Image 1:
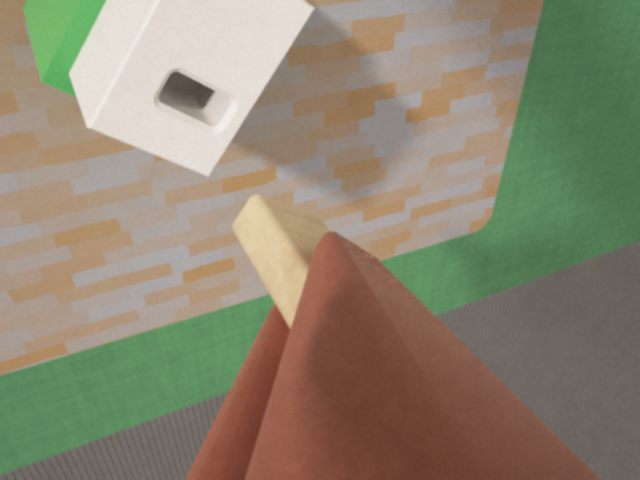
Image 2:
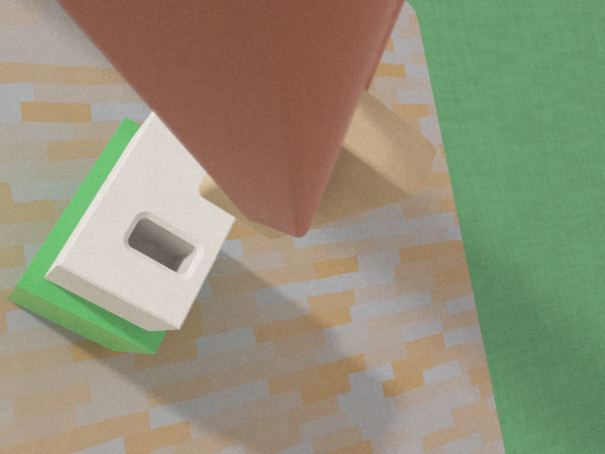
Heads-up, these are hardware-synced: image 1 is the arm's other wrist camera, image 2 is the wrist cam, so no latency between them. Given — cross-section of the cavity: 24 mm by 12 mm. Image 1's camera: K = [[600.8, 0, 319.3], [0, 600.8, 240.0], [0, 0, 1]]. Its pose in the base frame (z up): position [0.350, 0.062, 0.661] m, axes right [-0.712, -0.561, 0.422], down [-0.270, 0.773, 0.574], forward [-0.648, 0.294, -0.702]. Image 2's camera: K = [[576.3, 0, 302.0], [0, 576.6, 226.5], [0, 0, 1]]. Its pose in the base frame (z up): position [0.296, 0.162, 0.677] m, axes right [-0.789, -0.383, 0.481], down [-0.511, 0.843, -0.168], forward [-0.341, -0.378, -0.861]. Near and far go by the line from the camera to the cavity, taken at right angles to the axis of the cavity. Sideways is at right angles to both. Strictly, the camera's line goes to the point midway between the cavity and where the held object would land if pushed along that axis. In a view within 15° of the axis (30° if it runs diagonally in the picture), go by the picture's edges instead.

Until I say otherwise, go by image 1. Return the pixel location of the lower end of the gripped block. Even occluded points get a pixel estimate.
x=278, y=223
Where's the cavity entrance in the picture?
x=197, y=102
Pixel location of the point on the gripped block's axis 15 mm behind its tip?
x=303, y=260
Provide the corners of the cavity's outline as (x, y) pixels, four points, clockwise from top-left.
x=174, y=71, x=235, y=102, x=217, y=131, x=156, y=102
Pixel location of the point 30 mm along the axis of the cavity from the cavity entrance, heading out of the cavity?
x=225, y=143
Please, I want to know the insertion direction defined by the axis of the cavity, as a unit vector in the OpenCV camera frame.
[-0.42, -0.57, 0.70]
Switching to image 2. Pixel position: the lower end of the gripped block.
x=245, y=199
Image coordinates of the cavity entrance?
x=164, y=245
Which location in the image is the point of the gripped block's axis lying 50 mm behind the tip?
x=364, y=142
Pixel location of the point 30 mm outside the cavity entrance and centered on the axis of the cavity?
x=191, y=232
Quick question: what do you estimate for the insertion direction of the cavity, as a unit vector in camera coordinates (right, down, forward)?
[-0.48, 0.17, 0.86]
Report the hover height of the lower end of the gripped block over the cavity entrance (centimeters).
7.4 cm
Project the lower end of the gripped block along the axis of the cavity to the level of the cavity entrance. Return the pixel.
x=162, y=243
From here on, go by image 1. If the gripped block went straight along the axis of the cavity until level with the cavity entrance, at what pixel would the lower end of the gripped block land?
x=195, y=100
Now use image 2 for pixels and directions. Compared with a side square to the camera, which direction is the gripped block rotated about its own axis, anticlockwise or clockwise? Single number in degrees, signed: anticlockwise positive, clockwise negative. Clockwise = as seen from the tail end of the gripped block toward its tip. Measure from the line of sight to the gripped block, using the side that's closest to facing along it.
35
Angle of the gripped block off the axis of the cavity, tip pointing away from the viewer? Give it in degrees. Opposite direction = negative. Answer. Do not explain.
0
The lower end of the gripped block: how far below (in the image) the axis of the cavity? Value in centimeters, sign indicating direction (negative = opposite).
-0.1
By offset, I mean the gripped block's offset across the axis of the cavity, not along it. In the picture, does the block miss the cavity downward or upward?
It misses upward in the picture.
